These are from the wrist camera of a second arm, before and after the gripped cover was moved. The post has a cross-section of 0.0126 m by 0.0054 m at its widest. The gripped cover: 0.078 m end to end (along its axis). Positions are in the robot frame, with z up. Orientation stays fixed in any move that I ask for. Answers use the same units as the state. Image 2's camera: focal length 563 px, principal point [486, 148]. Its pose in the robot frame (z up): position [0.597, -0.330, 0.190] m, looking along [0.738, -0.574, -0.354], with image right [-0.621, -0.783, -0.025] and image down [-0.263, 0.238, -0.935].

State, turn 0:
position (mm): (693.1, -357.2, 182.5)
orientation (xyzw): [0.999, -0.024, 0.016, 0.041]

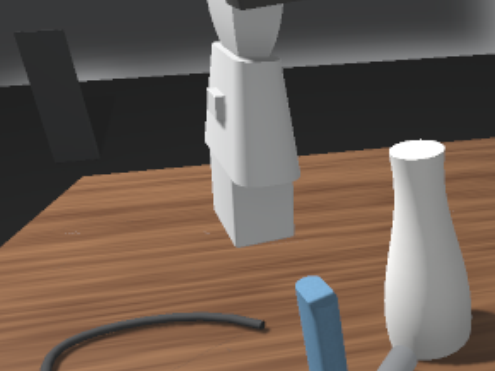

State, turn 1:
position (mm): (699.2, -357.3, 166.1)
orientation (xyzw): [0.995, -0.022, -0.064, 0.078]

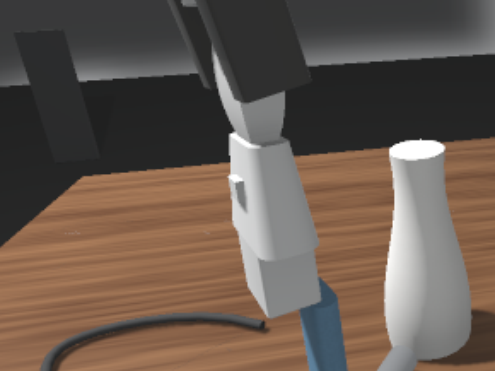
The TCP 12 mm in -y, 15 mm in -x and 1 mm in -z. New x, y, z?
(684.2, -369.3, 165.1)
